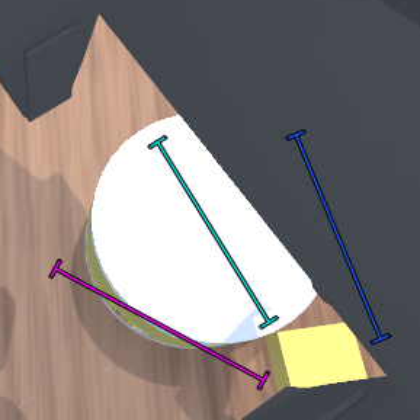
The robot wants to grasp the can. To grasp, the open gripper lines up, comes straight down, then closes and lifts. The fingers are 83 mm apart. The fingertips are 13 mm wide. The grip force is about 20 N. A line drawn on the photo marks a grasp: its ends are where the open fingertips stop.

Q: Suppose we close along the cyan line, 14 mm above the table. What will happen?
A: A finger hits the can on the way in.
